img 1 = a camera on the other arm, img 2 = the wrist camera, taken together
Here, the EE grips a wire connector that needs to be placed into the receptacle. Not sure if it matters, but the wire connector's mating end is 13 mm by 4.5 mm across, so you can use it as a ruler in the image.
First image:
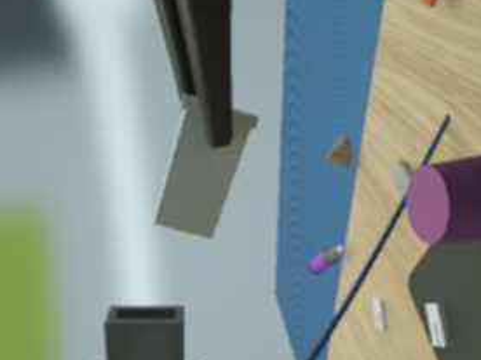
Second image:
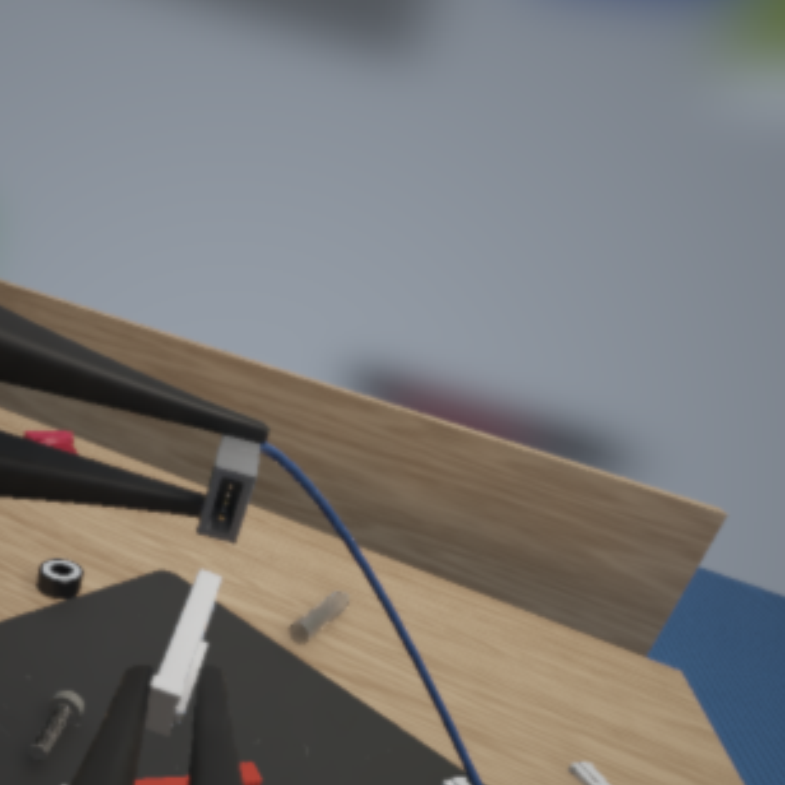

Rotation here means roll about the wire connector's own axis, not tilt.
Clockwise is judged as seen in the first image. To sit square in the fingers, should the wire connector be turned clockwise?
No
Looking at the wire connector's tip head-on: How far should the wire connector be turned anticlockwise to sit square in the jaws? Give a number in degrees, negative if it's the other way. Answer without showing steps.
-11.4
